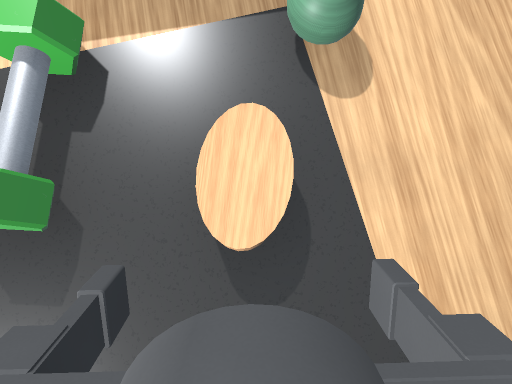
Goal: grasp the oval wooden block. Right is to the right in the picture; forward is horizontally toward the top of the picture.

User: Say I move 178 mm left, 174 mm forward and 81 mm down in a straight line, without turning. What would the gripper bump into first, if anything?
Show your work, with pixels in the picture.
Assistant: Path of the gripper's tip: (249, 287) to (17, 43)
Height above the table: 122 mm to 41 mm
Nothing is in the way.
Answer: Nothing
